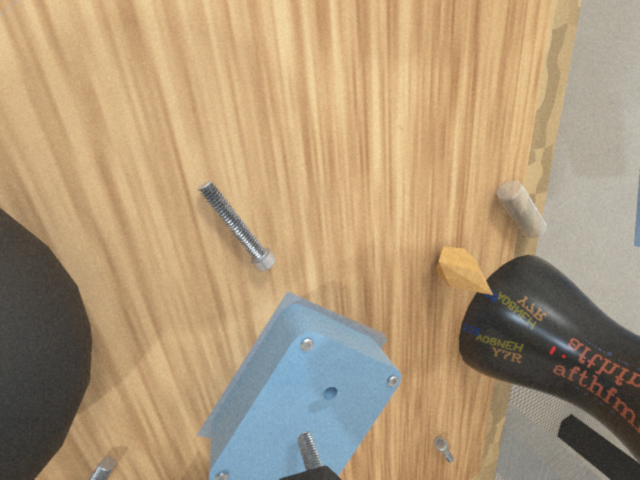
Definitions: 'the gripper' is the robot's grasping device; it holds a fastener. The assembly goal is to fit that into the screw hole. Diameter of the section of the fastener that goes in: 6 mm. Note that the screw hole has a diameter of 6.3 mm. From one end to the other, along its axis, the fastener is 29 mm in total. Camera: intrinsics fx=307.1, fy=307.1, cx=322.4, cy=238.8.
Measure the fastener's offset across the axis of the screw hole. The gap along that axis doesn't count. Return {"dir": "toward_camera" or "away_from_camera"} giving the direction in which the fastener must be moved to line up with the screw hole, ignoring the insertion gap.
{"dir": "toward_camera"}
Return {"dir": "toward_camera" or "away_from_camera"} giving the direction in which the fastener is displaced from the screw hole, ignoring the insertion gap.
{"dir": "away_from_camera"}
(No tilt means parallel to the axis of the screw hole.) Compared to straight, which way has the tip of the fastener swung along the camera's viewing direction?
Toward the camera
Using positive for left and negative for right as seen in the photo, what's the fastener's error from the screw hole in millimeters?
+15.4 mm
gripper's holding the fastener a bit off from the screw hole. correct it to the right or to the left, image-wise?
to the right
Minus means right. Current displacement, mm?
15.4 mm
